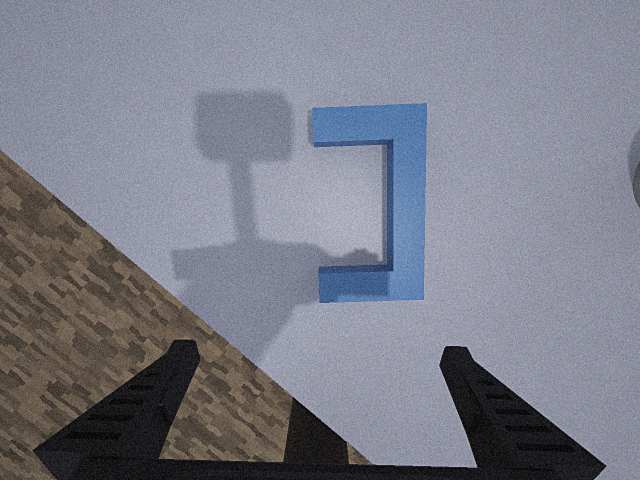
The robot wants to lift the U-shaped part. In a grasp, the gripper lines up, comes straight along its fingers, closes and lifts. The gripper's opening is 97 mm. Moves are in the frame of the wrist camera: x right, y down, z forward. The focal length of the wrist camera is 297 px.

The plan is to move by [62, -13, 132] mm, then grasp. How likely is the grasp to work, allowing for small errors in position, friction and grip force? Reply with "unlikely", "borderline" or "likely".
unlikely
